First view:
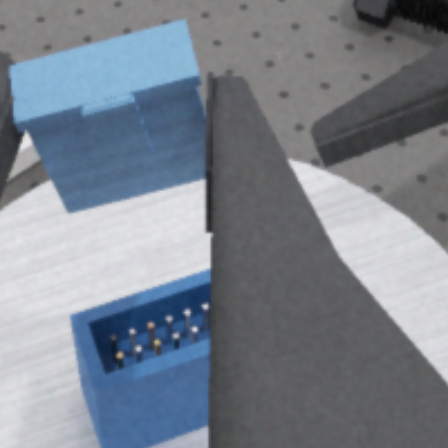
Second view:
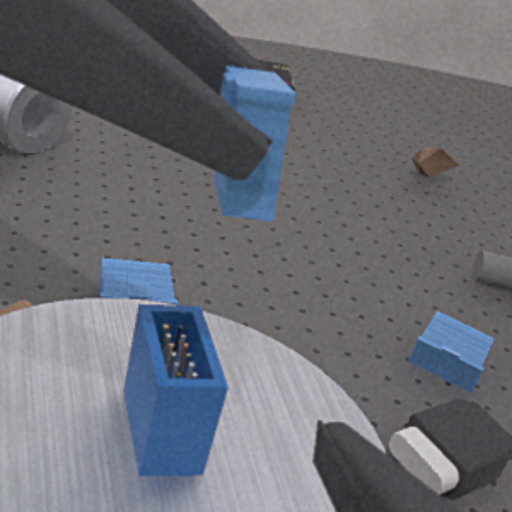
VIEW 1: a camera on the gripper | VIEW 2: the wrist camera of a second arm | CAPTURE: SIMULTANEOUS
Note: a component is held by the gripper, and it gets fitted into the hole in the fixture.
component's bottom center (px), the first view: (140, 169)
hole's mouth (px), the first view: (163, 325)
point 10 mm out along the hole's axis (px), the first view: (161, 289)
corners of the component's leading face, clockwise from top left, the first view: (62, 163), (209, 125), (222, 176), (68, 215)
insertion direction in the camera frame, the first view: [0.05, 0.74, 0.67]
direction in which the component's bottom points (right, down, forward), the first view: [0.23, 0.68, 0.70]
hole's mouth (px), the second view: (181, 343)
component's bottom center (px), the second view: (241, 200)
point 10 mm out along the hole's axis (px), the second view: (190, 301)
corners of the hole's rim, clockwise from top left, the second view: (150, 310), (192, 312), (214, 379), (168, 378)
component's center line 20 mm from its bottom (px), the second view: (257, 89)
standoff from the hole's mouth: 31.6 mm
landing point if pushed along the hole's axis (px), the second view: (208, 343)
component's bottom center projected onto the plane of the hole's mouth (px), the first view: (148, 295)

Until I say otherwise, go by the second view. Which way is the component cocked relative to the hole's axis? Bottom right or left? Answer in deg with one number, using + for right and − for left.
3

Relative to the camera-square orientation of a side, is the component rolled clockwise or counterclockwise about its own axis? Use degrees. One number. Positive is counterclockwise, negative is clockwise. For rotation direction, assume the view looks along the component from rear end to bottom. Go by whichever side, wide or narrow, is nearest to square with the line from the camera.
8

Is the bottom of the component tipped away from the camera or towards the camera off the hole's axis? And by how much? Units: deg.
towards, 10 degrees

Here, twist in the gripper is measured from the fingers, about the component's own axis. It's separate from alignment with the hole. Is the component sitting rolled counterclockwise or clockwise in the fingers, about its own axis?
counterclockwise

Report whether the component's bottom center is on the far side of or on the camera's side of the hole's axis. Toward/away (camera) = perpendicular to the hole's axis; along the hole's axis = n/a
far side

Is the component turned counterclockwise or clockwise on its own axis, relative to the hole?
clockwise

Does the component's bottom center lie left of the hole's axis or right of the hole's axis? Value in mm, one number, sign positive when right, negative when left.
5.1

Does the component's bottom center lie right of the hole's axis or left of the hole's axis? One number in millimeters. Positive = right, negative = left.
5.1

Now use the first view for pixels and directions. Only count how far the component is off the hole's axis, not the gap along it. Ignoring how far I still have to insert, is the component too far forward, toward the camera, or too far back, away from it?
It's too far back.

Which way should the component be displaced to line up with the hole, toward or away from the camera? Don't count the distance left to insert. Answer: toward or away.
toward
